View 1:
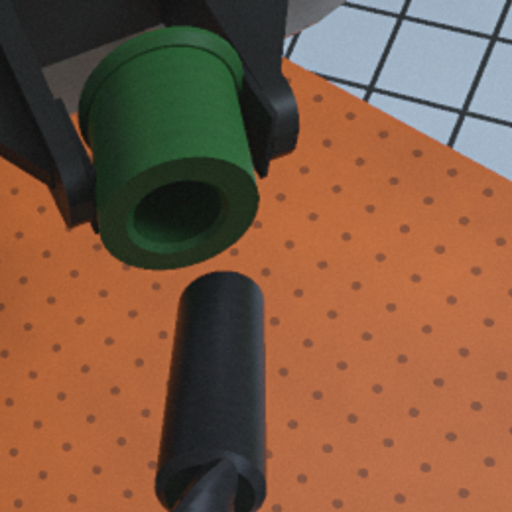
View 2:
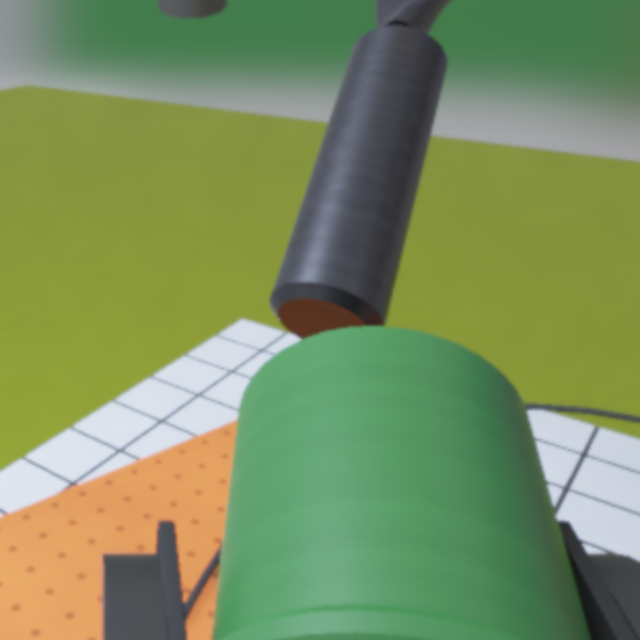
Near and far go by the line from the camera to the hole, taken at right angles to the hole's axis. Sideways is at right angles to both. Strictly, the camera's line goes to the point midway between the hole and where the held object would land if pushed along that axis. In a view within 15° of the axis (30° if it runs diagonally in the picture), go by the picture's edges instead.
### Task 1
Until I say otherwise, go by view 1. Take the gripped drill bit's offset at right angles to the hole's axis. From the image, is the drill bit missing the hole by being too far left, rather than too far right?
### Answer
No
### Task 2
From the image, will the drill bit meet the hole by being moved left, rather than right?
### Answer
Yes
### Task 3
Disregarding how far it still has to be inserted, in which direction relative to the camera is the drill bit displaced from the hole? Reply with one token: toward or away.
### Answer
away
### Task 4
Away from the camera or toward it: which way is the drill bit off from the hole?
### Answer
away
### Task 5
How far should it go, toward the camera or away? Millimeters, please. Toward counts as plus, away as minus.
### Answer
+2.3 mm
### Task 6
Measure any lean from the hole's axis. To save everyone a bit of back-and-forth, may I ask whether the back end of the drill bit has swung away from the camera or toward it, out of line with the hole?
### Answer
Toward
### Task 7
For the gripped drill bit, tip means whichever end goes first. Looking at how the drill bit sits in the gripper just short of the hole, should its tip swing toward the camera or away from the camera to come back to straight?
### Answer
Its tip should swing 23° toward the camera.
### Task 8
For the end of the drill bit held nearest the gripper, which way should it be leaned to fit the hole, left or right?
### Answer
right
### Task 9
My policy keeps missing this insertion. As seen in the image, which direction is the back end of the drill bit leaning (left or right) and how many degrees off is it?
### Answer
Left, 7 degrees
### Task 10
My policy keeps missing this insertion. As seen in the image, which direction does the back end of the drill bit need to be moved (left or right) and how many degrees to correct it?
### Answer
Right, 7 degrees
